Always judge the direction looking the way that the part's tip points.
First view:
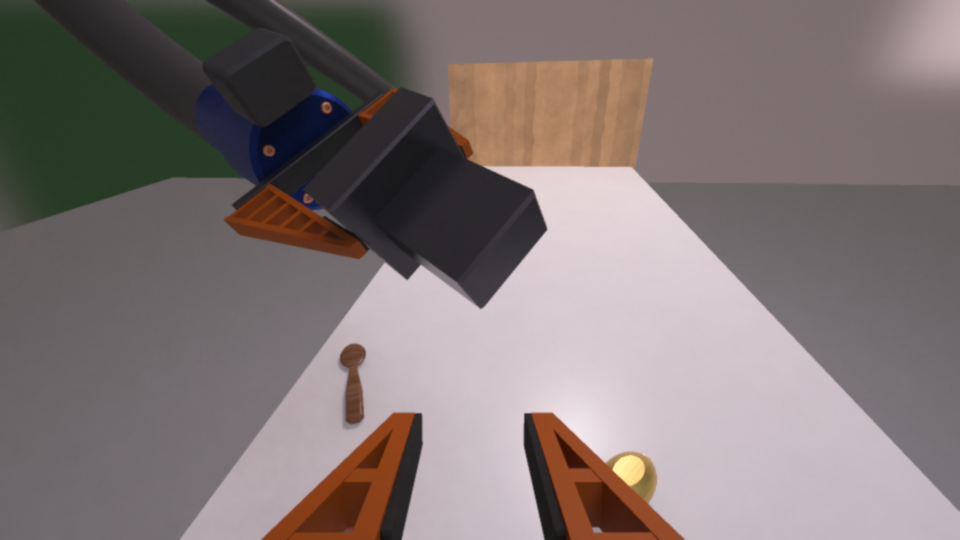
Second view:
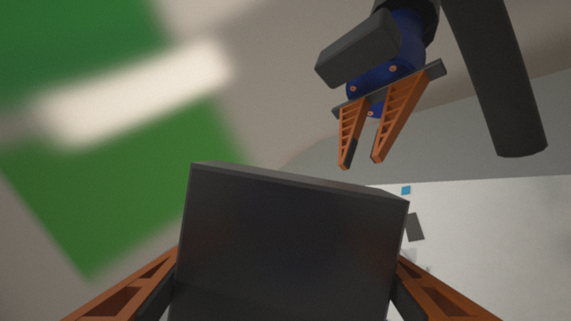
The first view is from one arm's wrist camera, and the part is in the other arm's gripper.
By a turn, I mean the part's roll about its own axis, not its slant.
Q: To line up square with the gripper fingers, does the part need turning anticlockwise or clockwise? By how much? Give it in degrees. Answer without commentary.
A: 10° anticlockwise
